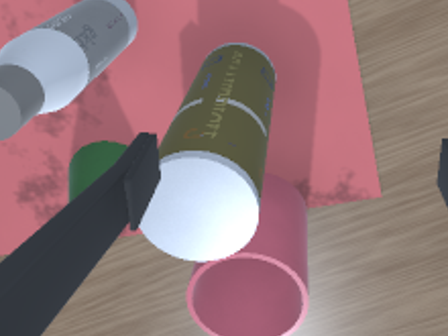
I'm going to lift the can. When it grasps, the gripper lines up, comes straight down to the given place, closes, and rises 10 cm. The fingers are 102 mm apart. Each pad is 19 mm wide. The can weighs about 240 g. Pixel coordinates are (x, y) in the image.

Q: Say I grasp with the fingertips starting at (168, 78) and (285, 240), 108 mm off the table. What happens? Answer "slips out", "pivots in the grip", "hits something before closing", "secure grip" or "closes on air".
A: secure grip
